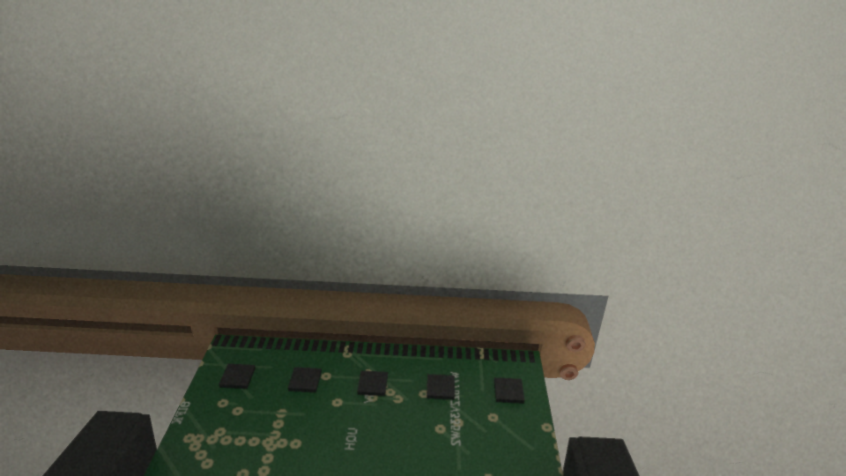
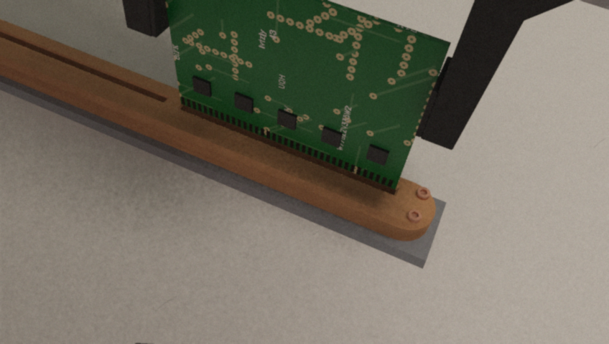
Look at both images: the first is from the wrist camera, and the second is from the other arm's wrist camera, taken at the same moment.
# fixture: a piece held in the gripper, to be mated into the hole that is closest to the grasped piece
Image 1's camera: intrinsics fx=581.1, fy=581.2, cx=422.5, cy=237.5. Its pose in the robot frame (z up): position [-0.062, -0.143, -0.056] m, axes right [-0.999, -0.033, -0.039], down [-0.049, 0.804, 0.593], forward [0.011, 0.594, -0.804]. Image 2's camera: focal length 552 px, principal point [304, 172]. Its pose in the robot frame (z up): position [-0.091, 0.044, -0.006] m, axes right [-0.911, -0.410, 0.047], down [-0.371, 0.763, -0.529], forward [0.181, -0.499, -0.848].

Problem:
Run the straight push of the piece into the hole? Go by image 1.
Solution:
Yes. It's lined up and straight, so guide it straight in.
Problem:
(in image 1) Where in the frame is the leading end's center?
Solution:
[376, 344]
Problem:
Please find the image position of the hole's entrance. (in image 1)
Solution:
[377, 341]
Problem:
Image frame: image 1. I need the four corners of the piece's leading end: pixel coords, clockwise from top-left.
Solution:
[222, 334], [532, 350], [531, 355], [223, 339]
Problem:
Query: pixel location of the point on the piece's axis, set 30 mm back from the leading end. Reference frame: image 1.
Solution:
[359, 457]
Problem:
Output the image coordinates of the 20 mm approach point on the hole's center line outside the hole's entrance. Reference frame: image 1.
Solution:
[367, 409]
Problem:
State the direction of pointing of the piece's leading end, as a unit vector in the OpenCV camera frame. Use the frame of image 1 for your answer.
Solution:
[0.04, -0.53, 0.85]
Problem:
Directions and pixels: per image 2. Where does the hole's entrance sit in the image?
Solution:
[284, 147]
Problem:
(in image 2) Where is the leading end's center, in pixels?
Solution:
[285, 143]
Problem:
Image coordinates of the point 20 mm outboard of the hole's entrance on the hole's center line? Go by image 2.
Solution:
[287, 103]
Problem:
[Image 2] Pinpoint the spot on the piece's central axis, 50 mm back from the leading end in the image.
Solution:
[295, 11]
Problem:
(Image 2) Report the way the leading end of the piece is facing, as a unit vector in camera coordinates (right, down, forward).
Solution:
[-0.08, 0.58, 0.81]
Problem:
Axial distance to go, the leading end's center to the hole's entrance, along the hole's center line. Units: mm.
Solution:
1.4 mm
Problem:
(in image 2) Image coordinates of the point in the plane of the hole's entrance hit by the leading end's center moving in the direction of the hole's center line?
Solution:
[284, 146]
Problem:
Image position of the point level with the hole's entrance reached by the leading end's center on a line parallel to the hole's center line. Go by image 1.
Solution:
[377, 340]
